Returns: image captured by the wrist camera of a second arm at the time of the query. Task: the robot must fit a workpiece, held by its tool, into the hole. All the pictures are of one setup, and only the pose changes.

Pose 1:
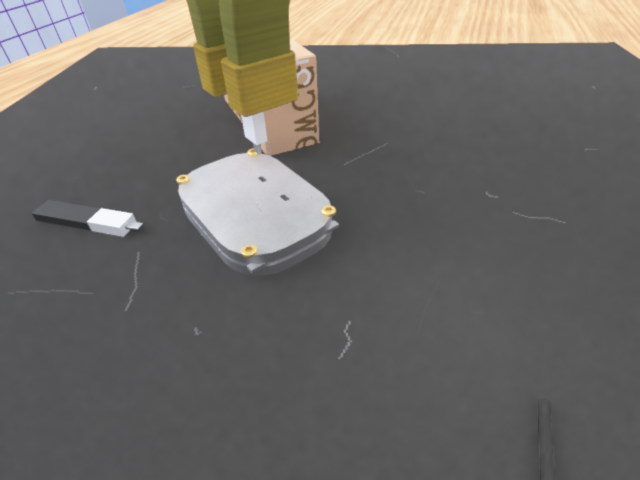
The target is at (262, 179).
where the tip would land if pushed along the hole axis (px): (262, 179)

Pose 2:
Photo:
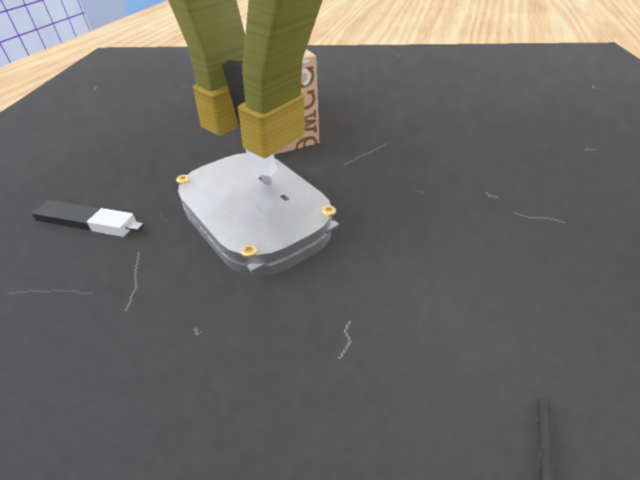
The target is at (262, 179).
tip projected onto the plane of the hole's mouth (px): (267, 183)

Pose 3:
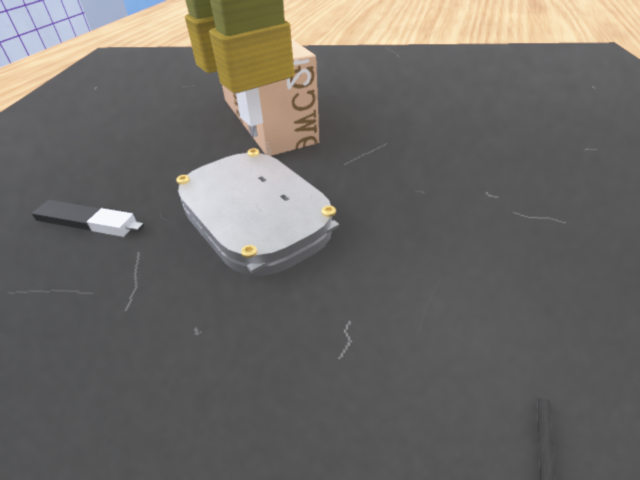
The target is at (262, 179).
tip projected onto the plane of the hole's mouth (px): (261, 184)

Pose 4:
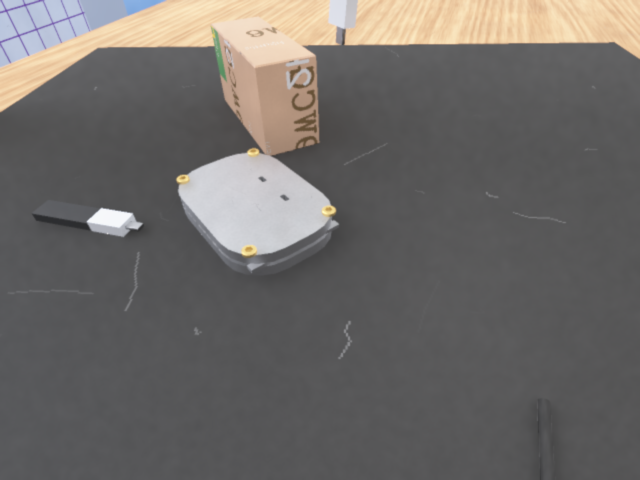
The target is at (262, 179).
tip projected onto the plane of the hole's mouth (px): (339, 163)

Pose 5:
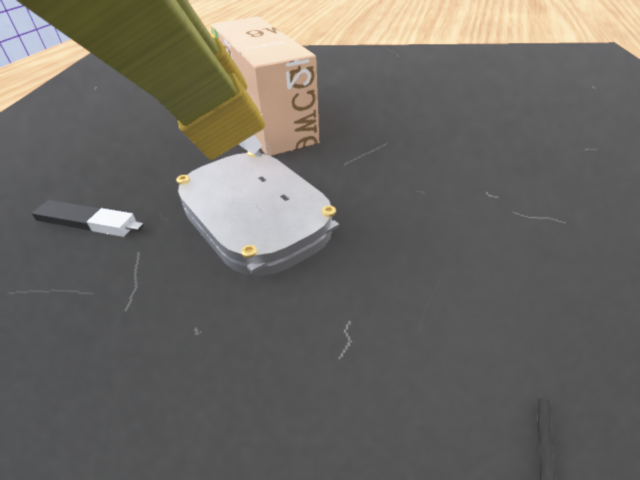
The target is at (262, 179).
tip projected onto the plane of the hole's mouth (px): (262, 180)

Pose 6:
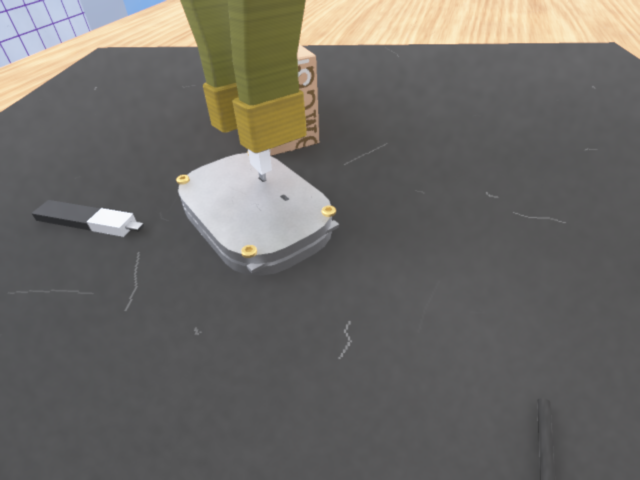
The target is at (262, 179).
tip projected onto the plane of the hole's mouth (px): (262, 178)

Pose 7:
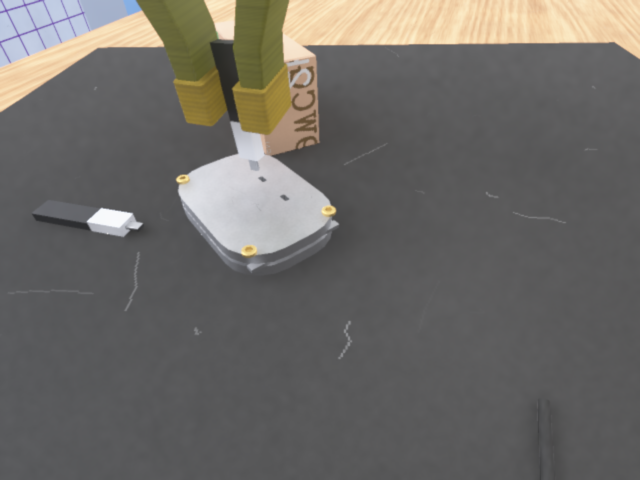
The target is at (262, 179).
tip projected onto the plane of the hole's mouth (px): (257, 181)

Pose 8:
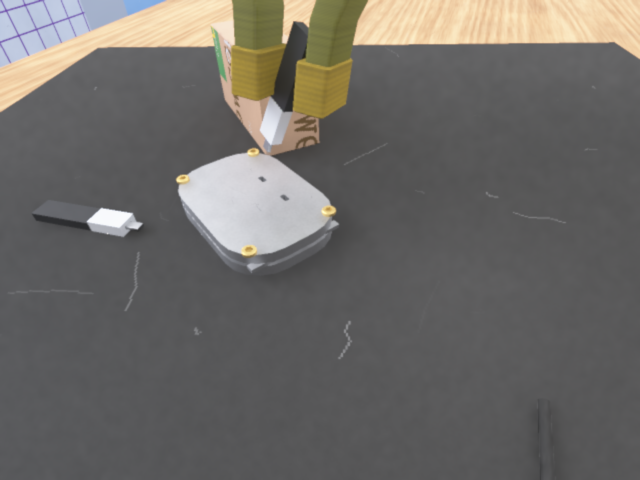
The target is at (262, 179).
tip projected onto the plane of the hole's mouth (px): (270, 176)
